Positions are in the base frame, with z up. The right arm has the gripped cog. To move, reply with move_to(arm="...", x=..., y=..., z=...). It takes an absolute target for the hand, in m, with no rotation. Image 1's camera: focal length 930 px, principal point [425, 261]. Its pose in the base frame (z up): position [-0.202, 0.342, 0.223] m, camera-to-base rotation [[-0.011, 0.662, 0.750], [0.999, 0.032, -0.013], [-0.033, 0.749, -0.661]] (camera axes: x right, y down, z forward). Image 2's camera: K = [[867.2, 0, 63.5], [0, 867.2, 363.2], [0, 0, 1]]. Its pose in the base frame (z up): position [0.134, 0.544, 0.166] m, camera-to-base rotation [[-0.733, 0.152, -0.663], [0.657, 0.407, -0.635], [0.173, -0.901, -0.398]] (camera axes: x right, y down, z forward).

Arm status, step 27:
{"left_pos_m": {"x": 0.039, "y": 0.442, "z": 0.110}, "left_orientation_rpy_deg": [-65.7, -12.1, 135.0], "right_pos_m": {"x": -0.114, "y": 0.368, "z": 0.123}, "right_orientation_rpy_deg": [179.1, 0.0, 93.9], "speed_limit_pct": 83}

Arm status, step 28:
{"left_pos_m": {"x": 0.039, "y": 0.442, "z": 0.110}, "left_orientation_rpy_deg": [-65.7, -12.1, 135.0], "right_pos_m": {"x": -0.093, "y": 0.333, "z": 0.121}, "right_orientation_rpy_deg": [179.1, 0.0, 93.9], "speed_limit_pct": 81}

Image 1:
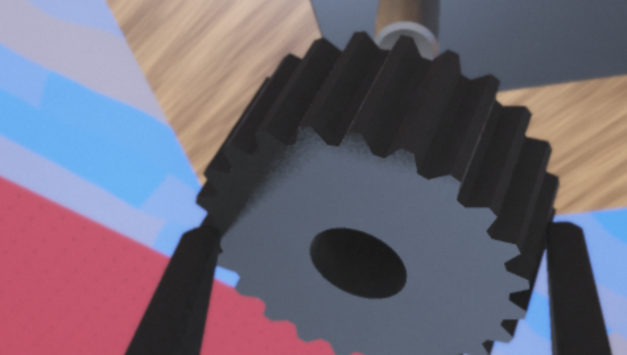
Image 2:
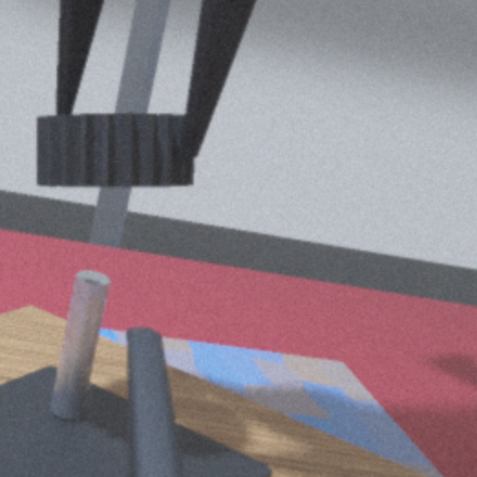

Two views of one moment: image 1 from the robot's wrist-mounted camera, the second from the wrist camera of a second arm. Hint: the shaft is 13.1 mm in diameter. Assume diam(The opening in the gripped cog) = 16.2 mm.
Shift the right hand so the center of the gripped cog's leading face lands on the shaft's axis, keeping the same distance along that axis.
move_to(arm="right", x=-0.092, y=0.332, z=0.121)
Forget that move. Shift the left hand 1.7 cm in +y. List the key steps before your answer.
Now at {"x": 0.039, "y": 0.442, "z": 0.110}
Move by {"x": 0.000, "y": 0.017, "z": 0.000}
x: 0.039 + 0.000 = 0.039
y: 0.442 + 0.017 = 0.459
z: 0.110 + 0.000 = 0.110
Final answer: move_to(arm="left", x=0.039, y=0.459, z=0.110)
